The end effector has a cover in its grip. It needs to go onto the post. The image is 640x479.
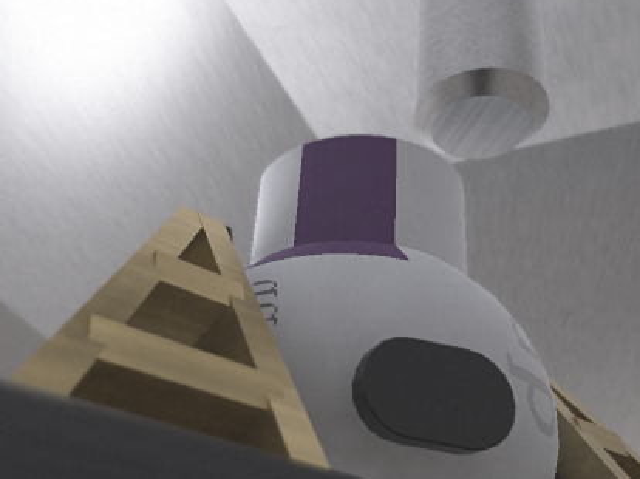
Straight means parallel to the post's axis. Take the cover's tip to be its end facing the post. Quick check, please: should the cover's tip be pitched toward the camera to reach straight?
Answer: No

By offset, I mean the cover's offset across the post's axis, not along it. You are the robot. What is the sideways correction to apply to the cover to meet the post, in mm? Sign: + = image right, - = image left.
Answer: +10.8 mm

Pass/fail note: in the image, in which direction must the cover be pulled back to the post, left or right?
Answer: Right

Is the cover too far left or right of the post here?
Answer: left

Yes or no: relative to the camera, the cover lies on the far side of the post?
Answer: No

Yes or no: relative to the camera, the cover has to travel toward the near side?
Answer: No

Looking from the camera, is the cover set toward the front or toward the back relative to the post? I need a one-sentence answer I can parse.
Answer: It is set toward the front.
